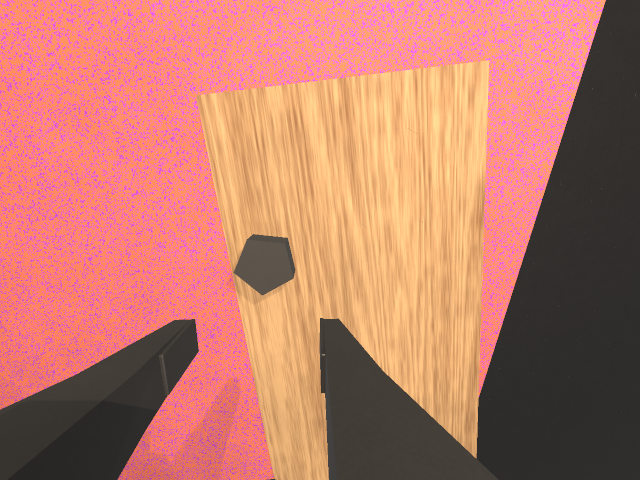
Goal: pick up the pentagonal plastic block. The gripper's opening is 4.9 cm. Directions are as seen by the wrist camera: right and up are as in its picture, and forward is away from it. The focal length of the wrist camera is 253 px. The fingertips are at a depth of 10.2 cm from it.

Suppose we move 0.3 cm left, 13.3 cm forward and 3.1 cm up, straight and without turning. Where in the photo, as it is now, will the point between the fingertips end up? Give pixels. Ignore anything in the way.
(290, 247)

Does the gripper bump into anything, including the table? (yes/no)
yes
